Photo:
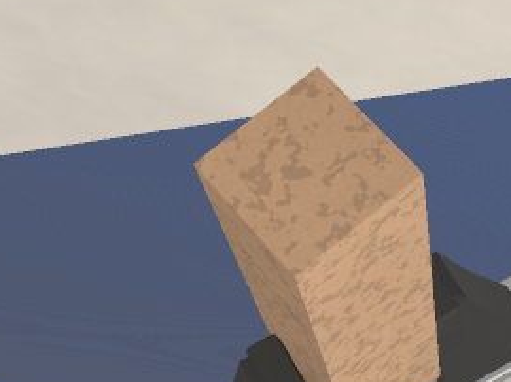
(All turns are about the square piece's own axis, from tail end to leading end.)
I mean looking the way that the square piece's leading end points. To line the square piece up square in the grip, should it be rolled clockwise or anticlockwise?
Anticlockwise
